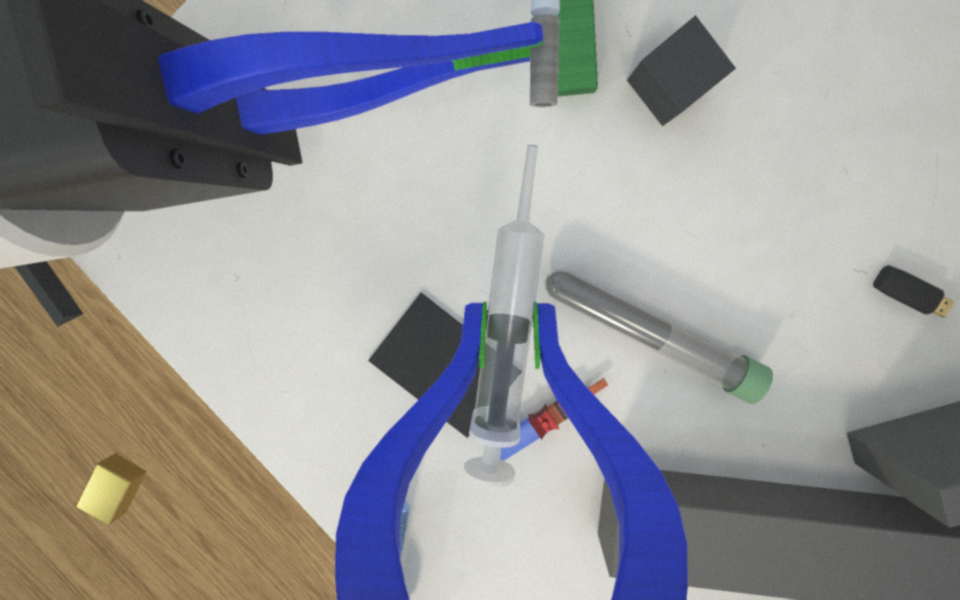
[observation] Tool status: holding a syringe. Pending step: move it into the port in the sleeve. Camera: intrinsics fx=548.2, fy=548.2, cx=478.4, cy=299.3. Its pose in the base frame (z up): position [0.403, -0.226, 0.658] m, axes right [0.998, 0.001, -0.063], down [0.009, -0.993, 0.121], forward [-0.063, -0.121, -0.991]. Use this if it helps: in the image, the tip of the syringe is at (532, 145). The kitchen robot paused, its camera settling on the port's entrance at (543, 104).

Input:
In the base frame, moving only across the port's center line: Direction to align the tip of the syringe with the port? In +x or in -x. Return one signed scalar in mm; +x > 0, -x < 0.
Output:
+2.7
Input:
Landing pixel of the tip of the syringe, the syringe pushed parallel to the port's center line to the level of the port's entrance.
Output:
(533, 105)
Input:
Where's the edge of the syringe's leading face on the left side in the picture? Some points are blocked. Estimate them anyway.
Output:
(527, 145)
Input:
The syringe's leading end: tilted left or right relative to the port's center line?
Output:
right
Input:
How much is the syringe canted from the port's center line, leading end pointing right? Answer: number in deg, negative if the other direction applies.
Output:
+7
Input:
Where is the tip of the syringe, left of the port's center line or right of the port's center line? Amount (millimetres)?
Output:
2.7 mm left
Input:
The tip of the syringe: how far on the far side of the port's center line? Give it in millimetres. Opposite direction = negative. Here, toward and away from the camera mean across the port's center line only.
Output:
+0.4
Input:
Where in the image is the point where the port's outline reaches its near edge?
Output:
(543, 102)
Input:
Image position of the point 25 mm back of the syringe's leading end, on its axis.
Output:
(520, 236)
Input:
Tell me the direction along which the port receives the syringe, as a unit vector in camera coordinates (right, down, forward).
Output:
[0.00, -0.99, -0.15]
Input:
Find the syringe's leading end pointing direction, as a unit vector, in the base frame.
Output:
[0.12, 0.99, 0.05]
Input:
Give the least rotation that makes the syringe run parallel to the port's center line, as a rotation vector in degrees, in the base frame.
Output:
[-1, 0, 7]
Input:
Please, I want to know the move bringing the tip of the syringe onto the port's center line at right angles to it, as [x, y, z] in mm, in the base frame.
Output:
[2.7, 0.0, 0.5]
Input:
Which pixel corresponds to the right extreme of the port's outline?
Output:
(552, 104)
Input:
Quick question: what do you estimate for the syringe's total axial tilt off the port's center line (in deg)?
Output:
7
